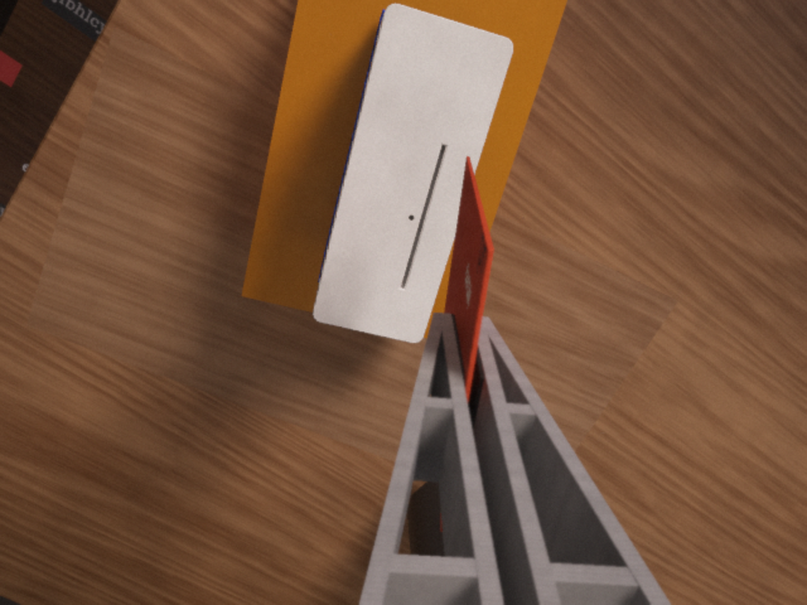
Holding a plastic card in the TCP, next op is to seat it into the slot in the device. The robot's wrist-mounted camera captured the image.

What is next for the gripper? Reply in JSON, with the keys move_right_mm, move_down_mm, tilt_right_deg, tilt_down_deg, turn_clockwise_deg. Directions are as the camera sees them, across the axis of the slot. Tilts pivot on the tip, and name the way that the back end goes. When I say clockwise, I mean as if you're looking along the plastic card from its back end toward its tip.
{"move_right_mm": -5.8, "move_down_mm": 2.2, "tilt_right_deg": 7, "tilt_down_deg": -1, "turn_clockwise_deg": 9}

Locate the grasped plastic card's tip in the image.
(454, 248)

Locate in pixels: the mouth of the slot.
(422, 220)

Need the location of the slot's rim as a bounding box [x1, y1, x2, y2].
[401, 147, 445, 287]

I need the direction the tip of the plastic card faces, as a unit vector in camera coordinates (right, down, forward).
[0.06, -0.38, 0.92]

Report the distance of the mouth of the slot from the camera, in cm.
22.1 cm

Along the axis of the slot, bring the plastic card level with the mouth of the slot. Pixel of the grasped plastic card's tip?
(438, 214)

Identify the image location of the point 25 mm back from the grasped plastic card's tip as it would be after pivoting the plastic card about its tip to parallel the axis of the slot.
(467, 276)

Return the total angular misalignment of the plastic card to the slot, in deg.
7°
